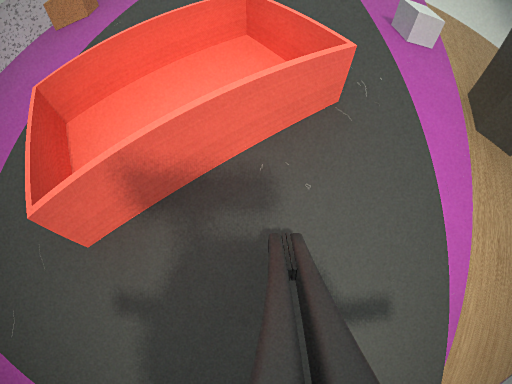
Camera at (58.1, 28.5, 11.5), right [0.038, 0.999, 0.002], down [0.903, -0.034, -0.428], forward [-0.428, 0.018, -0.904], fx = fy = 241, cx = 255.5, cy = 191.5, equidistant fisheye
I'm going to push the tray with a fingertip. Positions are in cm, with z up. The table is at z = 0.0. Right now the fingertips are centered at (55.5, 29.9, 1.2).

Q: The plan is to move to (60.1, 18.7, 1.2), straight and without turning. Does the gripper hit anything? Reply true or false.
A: false

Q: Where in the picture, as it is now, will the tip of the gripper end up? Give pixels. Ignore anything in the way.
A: (65, 319)

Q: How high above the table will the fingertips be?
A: 1.2 cm
